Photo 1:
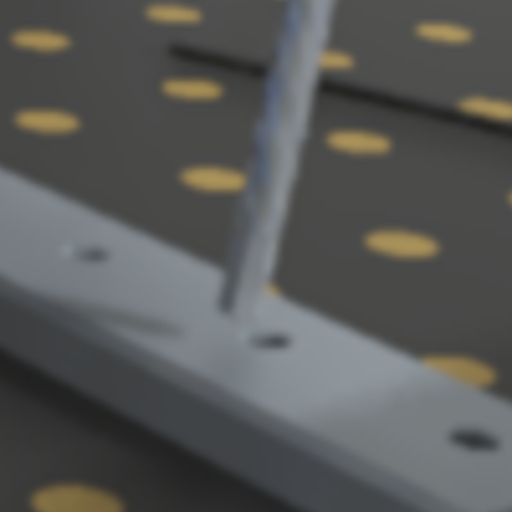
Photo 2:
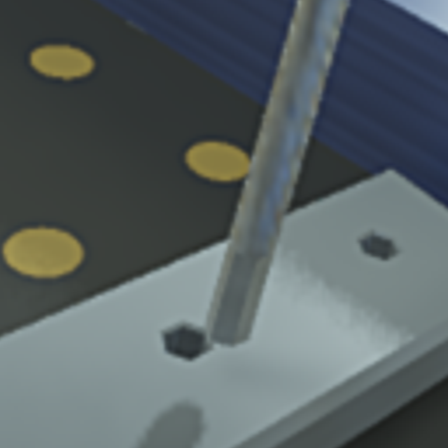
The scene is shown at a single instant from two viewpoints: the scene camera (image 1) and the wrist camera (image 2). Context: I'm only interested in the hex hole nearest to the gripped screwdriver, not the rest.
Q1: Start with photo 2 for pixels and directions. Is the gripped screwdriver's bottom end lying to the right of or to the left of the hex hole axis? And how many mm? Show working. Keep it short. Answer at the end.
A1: Tip at (225, 335), hex hole at (186, 340)
Gap along the axis ≈ 3.7 mm
Pushed straight in, it lands at (217, 366)
Its miss has a component of 36.2 px to the right
Scale that way ≈ 9.67 px/mm
Offset = 36.2 / 9.67 = 3.7 mm
So: 3.7 mm right
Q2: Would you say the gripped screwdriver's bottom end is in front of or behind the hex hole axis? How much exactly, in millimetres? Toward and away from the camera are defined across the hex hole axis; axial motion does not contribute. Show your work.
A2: Photo 2: tip at (225, 335), hex hole at (186, 340)
Photo 1: tip at (238, 313), hex hole at (266, 338)
Let g be the gap along the axis, d the offset away from photo 2's camera, and s the offset to the right in photo 2
s ≈ 3.7 mm
In photo 2 it looks 1.1 mm out along the axis: 0.79 g + 0.62 d - 0.01 s = 1.1
In photo 1 it looks -3.3 mm across the axis (right is positive): 0.99 d - 0.11 s = -3.3
Solving: g = 3.7 mm, d = -2.9 mm
So: 2.9 mm in front
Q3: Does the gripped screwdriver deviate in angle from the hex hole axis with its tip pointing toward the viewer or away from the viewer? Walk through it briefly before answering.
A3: If it were straight, the gripped screwdriver would be seen about 52° from end-on
It's seen about 59° from end-on
Its top leans 59 - 52 = 7° away from the viewer, so its tip points toward the viewer
So: toward
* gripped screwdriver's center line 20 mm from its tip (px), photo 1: (278, 138)
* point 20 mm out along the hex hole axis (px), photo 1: (285, 162)
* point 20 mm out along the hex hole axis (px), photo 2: (233, 173)
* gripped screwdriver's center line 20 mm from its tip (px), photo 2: (278, 153)
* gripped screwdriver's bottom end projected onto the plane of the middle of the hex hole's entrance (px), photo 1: (234, 346)
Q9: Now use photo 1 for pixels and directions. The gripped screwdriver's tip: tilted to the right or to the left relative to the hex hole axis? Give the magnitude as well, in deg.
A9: 7 deg left
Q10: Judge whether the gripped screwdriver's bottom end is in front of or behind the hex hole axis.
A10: in front
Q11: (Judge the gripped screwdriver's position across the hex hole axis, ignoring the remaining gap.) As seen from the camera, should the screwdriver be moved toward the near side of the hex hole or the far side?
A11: far
